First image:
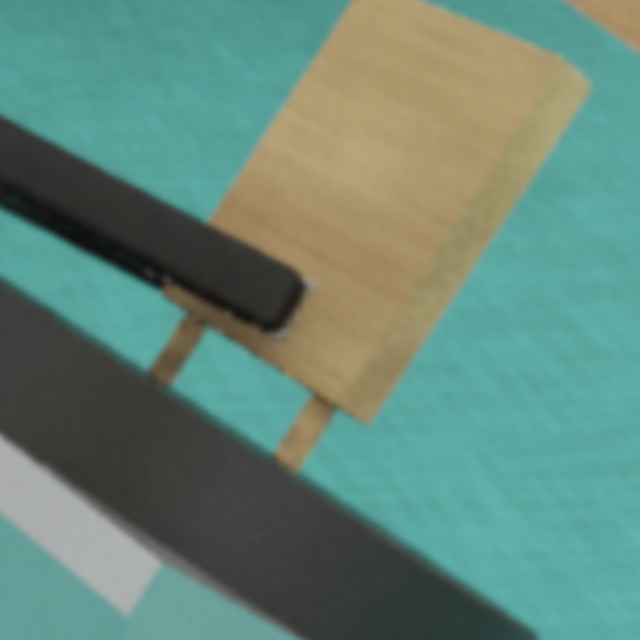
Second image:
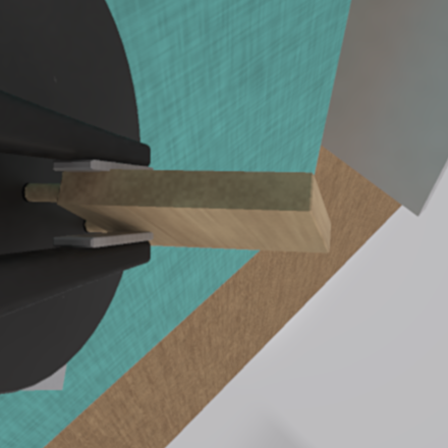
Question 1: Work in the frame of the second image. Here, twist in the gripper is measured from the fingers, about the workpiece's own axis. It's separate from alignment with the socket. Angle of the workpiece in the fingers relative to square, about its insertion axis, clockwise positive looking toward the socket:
+17°

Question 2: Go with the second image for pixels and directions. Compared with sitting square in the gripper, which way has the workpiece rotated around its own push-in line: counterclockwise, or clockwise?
It has rotated clockwise, by 17 degrees.
